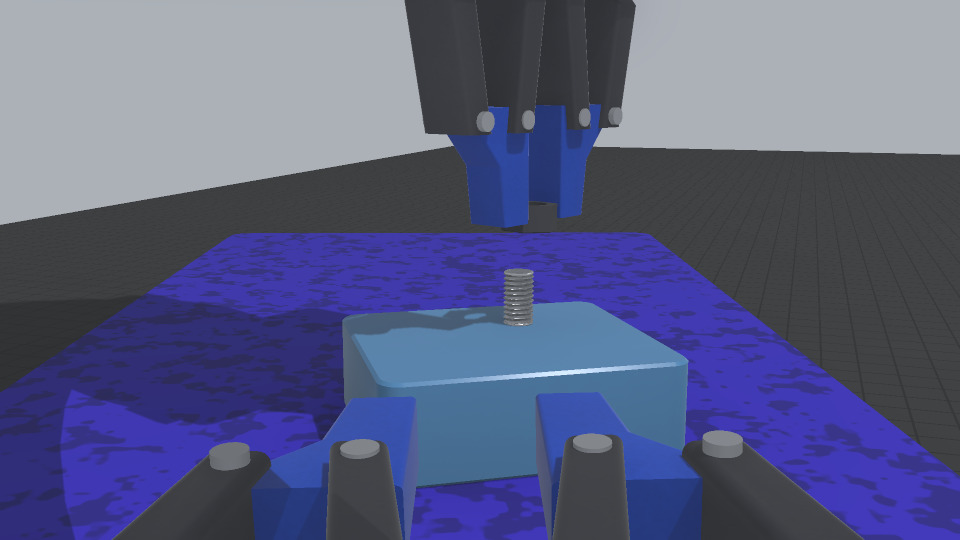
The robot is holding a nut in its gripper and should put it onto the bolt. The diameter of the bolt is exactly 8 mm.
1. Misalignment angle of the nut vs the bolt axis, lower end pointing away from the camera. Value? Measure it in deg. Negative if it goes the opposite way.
-1
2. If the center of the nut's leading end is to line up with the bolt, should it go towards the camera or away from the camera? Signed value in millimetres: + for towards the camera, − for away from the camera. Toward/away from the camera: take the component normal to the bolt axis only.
-2
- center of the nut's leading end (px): (528, 230)
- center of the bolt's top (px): (518, 271)
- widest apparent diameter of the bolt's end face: 30 px
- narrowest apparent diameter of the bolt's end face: 6 px
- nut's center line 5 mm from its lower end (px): (529, 210)
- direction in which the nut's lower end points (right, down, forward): [-0.02, 0.99, 0.16]
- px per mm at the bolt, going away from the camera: 0.7
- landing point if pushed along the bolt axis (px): (528, 272)
